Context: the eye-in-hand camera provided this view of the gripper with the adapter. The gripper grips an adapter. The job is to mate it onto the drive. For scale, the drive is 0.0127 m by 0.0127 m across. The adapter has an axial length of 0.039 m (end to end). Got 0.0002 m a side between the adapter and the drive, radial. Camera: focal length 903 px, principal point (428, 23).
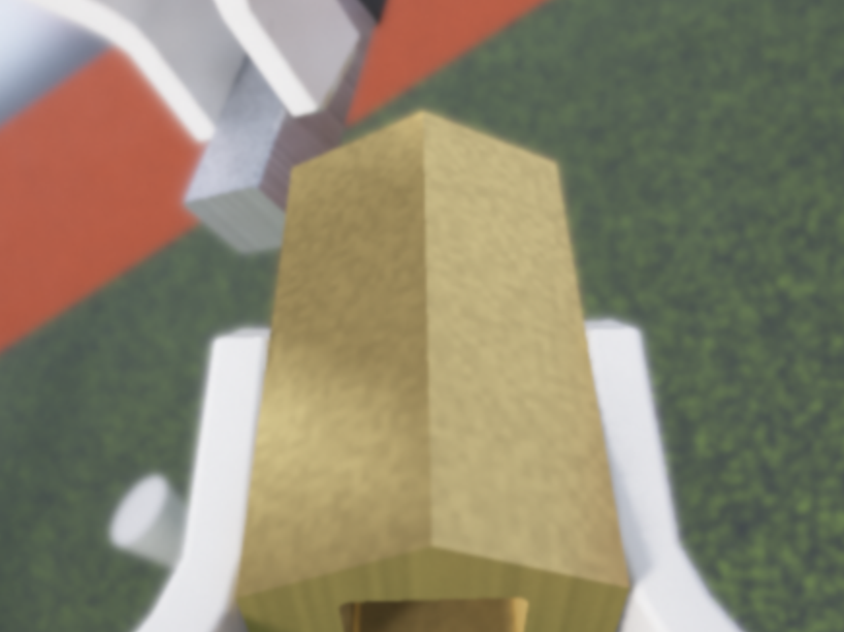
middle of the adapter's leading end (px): (425, 212)
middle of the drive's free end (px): (247, 222)
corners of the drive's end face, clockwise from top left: (179, 203), (254, 185), (315, 240), (241, 254)
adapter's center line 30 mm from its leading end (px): (431, 505)
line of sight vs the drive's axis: 61°
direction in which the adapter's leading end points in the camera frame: [-0.02, -0.63, 0.78]
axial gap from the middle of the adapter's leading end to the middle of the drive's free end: 6 mm
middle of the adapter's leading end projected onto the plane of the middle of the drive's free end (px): (434, 168)
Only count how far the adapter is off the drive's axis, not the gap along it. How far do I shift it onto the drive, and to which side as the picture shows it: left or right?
20 mm to the left
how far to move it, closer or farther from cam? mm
farther, 22 mm
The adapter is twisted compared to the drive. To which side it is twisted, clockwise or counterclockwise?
Clockwise
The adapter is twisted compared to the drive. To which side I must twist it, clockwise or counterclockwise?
Counterclockwise
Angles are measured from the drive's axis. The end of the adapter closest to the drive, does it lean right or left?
It leans left.
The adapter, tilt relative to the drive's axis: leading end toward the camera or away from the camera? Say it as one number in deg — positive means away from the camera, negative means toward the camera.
9
